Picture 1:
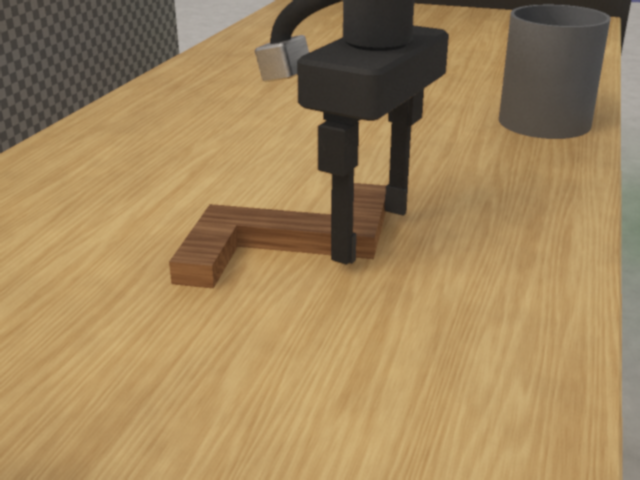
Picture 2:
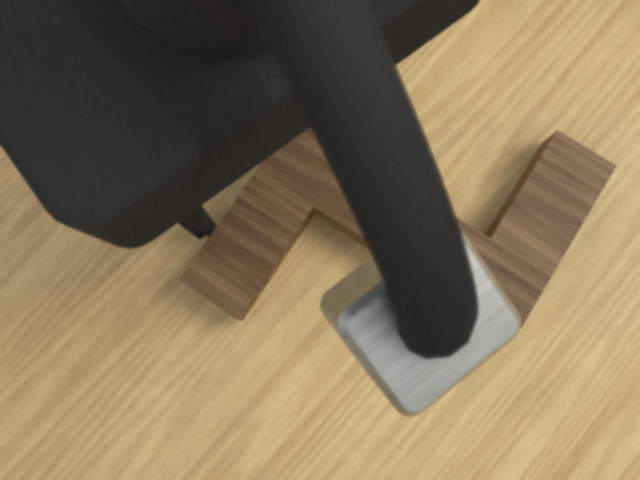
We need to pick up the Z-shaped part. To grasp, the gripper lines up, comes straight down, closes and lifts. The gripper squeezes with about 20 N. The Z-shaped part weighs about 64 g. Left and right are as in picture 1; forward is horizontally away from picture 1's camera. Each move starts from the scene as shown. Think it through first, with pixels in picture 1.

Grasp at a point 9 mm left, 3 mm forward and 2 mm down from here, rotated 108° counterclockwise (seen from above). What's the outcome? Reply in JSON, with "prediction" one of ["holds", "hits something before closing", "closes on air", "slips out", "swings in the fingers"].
Open fingertips: (306, 229) and (409, 239)
Their height above the table: 6 mm
Way in: a finger hits the Z-shaped part at (303, 220).
Answer: {"prediction": "hits something before closing"}

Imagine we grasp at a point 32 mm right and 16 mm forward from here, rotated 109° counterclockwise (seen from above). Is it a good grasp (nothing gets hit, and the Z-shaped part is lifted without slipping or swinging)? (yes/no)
Open fingertips: (364, 219) and (467, 228)
Their height above the table: 7 mm
Way in: a finger hits the Z-shaped part at (363, 212).
Answer: no

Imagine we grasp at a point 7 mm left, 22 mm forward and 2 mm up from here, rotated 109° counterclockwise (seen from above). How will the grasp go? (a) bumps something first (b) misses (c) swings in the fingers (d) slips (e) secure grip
Open fingertips: (310, 212) and (410, 221)
Their height above the table: 10 mm
Way in: clear.
The fingers overlap it by 6 mm from their tips.
Width at the pads: 27 mm
Once gripped, the pads press on it head-on.
Weight: about 64 g
Center of mass: (288, 230), 53 mm horizontally from the middle of where it's gripped
The pads can hold that.
Answer: e

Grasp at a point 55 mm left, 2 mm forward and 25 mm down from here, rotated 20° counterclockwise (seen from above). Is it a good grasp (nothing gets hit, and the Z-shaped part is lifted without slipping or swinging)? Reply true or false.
Open fingertips: (279, 292) and (301, 240)
Their height above the table: -17 mm
Way in: a finger hits the table at (292, 216).
Answer: false
